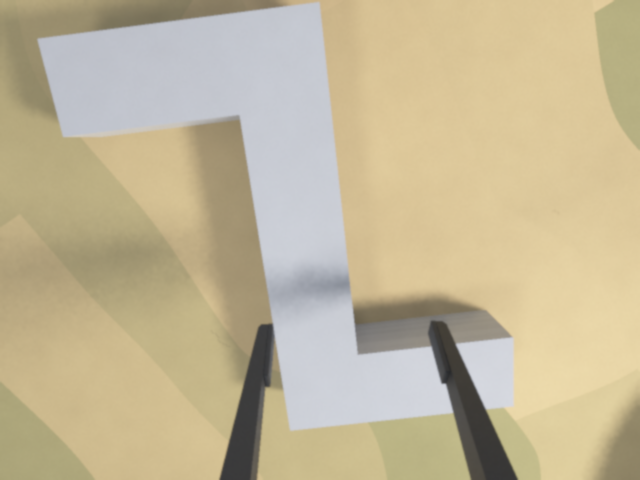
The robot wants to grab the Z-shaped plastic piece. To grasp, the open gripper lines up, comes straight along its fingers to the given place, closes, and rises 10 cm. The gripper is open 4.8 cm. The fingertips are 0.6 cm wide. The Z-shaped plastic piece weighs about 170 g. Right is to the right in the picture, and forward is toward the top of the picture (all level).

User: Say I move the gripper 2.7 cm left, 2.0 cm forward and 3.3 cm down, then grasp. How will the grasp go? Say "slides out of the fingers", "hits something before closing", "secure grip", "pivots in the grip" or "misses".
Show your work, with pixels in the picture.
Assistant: Open fingertips: (209, 240) and (337, 238)
Their height above the table: 1.3 cm
Way in: a finger hits the Z-shaped plastic piece at (342, 271).
Answer: hits something before closing

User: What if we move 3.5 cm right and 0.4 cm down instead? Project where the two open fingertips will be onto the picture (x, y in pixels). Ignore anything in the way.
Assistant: (384, 323) and (534, 320)

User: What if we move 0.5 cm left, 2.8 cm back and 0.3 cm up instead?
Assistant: (260, 413) and (410, 410)

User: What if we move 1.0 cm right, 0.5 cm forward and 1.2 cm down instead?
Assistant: (308, 297) and (451, 295)

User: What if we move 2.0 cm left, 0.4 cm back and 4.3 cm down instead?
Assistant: (237, 292) and (353, 290)

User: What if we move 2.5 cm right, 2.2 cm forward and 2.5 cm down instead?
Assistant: (350, 239) and (485, 237)
